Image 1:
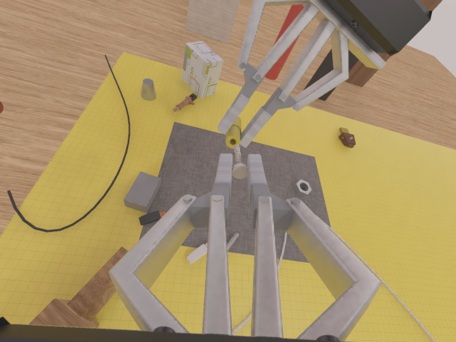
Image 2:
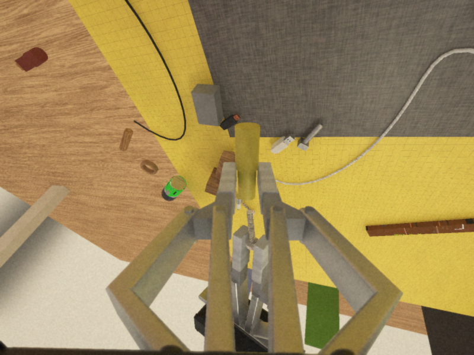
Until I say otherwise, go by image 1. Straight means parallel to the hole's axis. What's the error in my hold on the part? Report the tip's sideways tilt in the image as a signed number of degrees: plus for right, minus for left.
-4.6°
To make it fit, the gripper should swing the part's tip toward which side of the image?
Right
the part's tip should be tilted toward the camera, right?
no
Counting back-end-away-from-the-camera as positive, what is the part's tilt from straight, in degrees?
3.4 degrees
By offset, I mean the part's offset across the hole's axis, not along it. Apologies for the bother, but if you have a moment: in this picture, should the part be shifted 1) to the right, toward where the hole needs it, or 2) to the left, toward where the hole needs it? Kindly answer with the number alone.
2
